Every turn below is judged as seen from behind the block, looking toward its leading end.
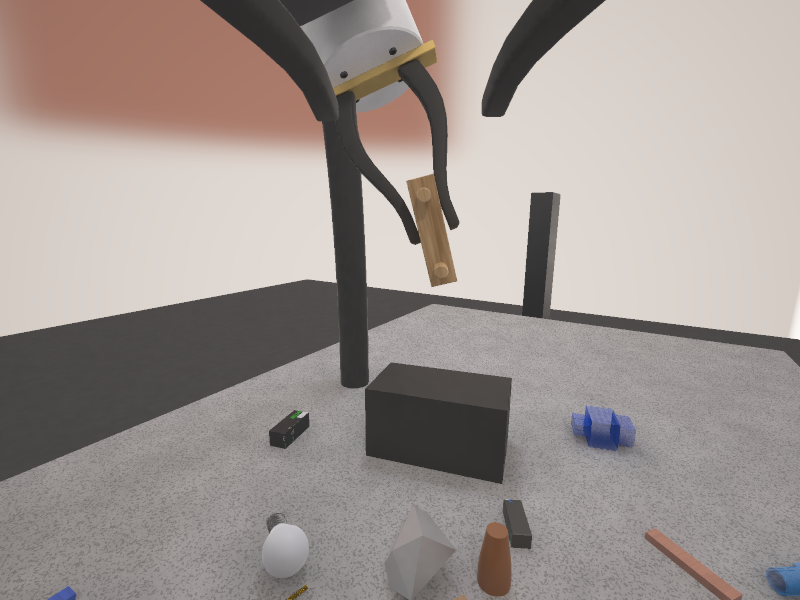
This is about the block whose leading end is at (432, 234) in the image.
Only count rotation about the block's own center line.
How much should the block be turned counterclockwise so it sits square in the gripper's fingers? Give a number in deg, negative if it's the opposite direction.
-8
